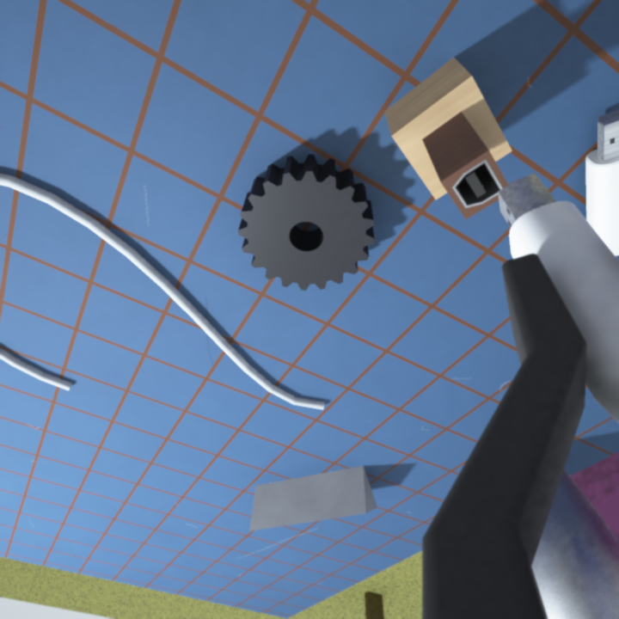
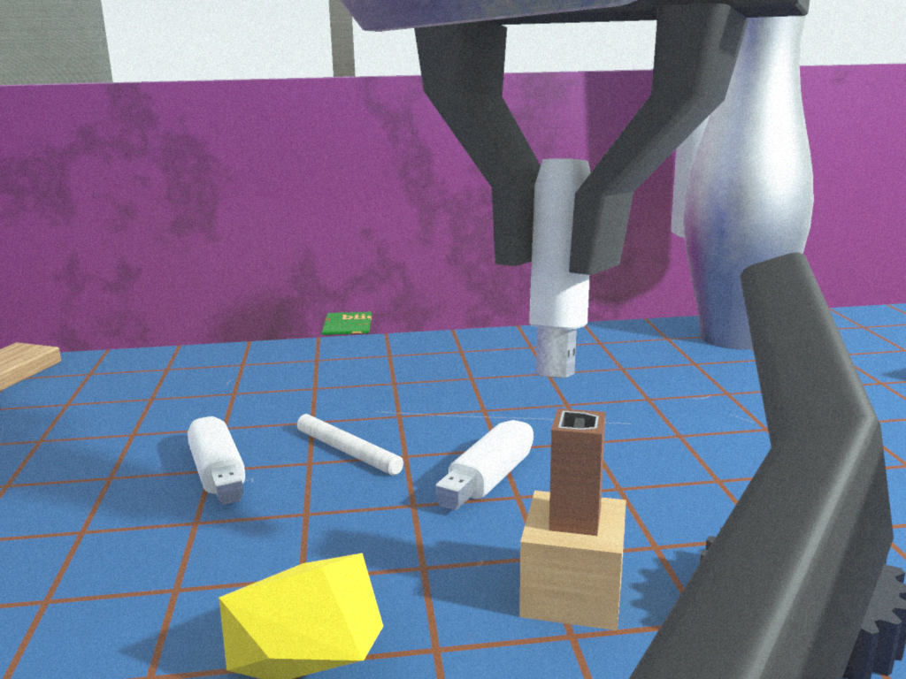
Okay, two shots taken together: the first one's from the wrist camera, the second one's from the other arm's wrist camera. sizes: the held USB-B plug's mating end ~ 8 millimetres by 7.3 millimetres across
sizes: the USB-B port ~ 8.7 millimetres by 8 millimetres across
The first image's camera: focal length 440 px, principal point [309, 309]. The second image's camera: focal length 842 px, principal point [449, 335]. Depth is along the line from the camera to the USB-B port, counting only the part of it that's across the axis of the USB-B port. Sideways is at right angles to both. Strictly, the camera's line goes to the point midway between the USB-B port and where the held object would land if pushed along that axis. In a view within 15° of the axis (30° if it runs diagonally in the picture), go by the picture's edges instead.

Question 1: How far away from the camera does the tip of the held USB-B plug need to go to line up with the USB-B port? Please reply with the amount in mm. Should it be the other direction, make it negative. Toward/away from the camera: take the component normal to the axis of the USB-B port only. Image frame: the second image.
-0.3

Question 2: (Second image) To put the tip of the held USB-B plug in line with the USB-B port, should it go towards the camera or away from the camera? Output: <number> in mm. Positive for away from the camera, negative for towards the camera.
-0.3

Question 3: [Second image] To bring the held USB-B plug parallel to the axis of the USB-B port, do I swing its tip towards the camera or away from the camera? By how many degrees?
Away, 12°

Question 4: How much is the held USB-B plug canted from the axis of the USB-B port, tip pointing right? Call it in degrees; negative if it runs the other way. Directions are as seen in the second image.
-1

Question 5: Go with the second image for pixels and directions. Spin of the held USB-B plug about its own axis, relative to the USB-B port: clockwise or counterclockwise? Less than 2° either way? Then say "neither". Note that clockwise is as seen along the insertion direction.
Clockwise

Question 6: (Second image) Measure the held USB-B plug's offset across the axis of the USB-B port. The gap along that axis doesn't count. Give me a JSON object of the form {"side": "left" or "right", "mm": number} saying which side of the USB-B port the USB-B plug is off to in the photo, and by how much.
{"side": "left", "mm": 5.9}

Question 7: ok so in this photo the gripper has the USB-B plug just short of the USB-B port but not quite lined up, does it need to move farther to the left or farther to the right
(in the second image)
farther to the right
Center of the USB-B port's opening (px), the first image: [476, 186]
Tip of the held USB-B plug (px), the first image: [516, 194]
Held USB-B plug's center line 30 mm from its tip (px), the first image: [588, 301]
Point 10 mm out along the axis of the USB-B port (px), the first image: [488, 207]
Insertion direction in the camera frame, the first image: [0.04, -0.65, 0.76]
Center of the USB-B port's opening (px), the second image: [579, 420]
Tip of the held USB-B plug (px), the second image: [555, 374]
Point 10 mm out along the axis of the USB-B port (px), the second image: [580, 382]
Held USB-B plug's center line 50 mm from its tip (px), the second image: [565, 163]
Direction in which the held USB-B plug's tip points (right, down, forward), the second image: [-0.03, 0.99, 0.14]
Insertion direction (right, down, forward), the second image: [0.02, 0.94, 0.33]
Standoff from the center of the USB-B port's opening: 11.7 mm
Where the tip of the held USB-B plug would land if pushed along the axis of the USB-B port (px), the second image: [554, 419]
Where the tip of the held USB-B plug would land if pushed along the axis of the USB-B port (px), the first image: [500, 171]
